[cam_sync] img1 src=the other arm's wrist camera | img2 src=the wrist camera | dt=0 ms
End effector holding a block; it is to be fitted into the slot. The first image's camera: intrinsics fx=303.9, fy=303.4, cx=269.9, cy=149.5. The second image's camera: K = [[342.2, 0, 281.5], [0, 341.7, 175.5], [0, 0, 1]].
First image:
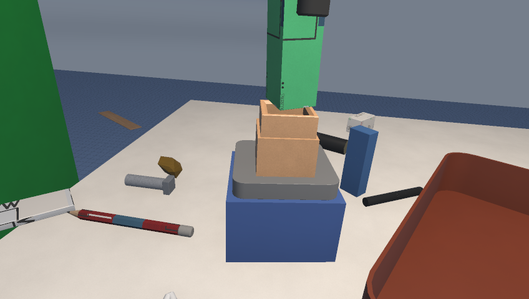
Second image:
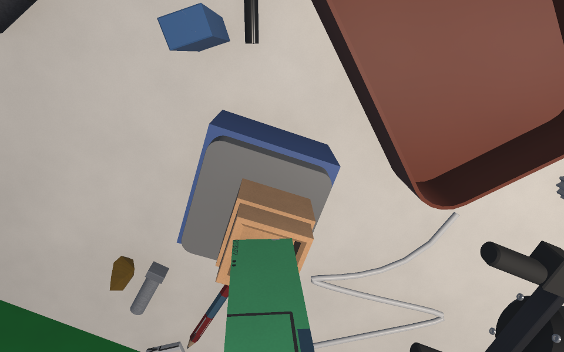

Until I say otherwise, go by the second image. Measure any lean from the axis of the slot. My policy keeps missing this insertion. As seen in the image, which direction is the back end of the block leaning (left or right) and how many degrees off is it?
Right, 4.1 degrees

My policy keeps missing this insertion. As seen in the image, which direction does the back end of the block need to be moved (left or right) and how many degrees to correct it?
Left, 4.1 degrees

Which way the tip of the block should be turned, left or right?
It should be turned to the right.

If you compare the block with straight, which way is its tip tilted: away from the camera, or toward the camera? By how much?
Toward the camera, 3.3 degrees

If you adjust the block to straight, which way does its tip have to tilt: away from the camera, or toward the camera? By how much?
Away from the camera, 3.3 degrees

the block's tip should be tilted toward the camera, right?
no

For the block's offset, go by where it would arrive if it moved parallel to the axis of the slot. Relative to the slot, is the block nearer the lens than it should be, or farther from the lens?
Nearer

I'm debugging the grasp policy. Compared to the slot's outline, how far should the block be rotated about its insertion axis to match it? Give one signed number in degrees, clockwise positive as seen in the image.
17.6°

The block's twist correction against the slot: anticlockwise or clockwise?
The twist correction is clockwise.

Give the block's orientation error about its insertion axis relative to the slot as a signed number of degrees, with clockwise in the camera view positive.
-17.6°
